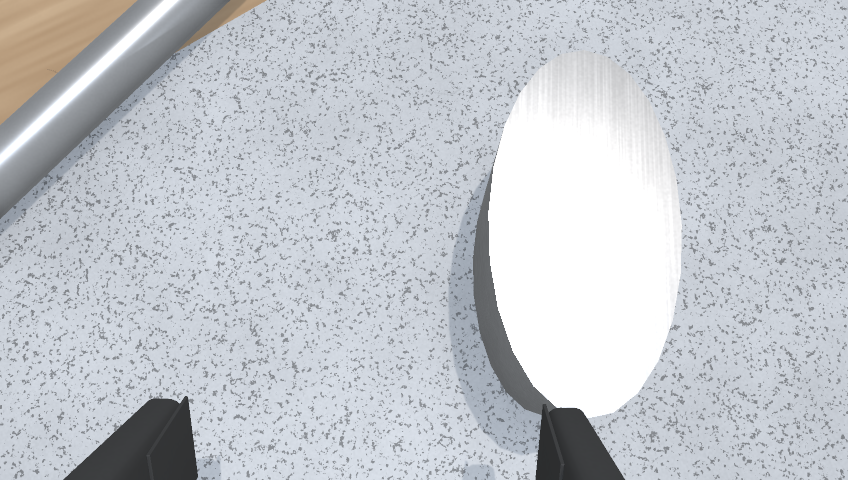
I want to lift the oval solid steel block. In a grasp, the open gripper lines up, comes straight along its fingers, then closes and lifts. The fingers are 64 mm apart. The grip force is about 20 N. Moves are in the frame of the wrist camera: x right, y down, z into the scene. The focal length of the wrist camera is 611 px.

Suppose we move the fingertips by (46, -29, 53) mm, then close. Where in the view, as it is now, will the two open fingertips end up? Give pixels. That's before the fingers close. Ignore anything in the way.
(436, 268) and (672, 273)

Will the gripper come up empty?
No.

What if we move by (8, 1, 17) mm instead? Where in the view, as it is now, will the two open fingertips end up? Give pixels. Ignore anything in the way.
(260, 417) and (559, 423)

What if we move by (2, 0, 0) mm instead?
(202, 437) and (547, 444)

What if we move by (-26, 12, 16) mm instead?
(100, 471) and (402, 477)

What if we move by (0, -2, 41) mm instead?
(254, 377) and (508, 383)
